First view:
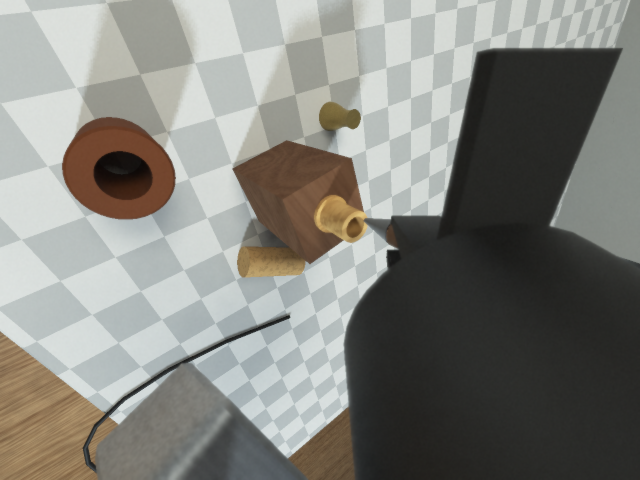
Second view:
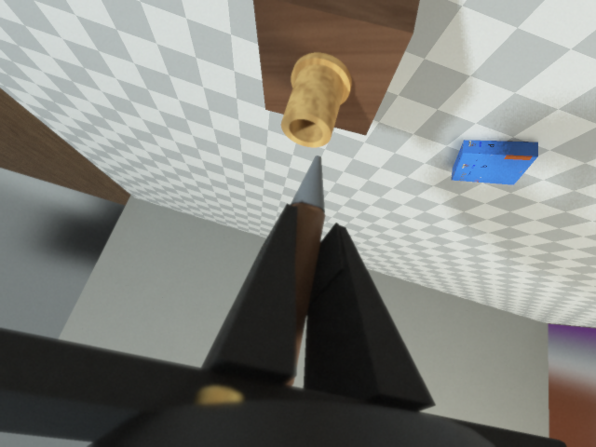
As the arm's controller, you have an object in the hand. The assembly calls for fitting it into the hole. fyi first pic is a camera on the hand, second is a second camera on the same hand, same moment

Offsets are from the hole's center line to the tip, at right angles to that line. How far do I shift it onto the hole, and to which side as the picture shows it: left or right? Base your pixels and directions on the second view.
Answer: 6 mm to the left
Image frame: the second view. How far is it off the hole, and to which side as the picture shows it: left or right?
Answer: 6 mm to the right
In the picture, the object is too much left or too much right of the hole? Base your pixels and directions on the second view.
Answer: Too much right
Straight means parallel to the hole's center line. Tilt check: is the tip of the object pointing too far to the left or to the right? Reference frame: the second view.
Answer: left
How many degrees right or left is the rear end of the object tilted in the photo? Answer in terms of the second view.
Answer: 3.6° right.
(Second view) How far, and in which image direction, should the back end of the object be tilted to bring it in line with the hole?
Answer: 3.6° to the left
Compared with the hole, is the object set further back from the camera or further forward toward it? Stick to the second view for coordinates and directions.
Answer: Further back
